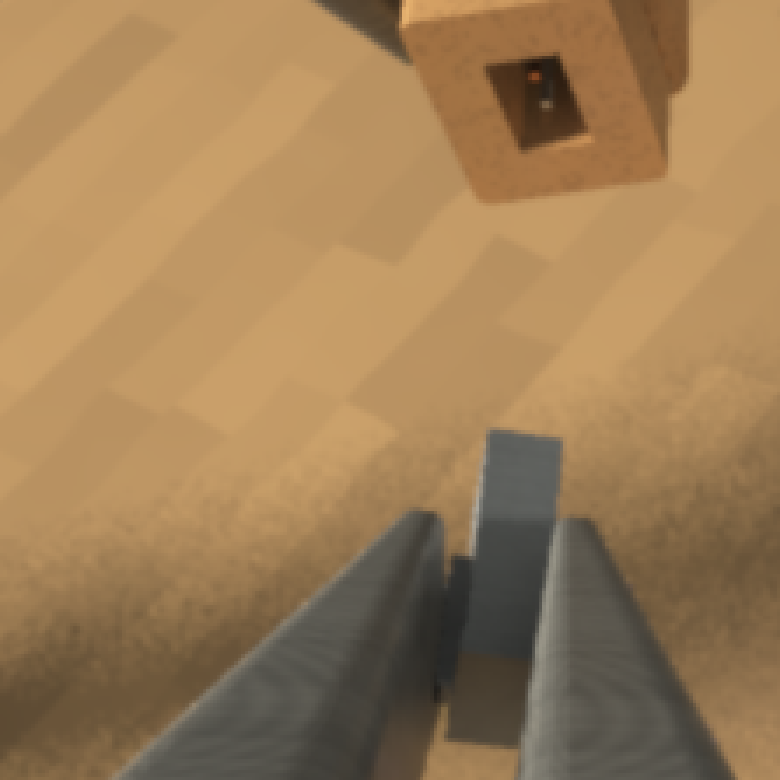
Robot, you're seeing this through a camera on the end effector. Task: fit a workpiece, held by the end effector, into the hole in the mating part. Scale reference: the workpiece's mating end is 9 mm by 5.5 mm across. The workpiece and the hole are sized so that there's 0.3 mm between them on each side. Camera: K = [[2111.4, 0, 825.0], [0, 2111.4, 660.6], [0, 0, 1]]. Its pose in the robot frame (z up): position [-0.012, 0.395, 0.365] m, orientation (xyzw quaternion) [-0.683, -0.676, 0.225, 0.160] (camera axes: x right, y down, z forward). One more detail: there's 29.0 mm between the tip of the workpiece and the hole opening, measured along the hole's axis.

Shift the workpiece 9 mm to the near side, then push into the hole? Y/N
No. Swing the workpiece's tail end 6 degrees to the far side, pivoting on its leading end. Roll it 24 degrees counterclockwise, as seen from its tail end. Then make that move, and slide it straight in.
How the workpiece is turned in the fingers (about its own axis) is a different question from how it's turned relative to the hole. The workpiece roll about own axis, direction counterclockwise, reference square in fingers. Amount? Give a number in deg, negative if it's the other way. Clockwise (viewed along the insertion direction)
-8
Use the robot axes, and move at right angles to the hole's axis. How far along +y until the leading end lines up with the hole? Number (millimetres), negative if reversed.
2
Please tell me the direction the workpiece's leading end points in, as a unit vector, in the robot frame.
[-0.99, -0.04, -0.10]
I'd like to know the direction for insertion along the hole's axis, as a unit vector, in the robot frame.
[-1.00, -0.04, 0.01]
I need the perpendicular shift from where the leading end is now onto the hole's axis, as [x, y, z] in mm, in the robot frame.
[0.1, 1.9, 8.4]
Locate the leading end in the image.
(518, 471)
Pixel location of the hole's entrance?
(539, 105)
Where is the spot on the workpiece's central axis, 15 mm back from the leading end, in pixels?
(502, 629)
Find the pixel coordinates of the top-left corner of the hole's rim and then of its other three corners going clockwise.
(482, 66), (558, 54), (593, 142), (520, 153)
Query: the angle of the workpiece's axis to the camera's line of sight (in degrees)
48
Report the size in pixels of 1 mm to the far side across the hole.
9.4
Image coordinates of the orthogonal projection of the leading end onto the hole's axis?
(519, 399)
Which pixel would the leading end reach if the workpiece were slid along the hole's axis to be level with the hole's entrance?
(537, 183)
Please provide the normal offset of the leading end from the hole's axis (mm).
9
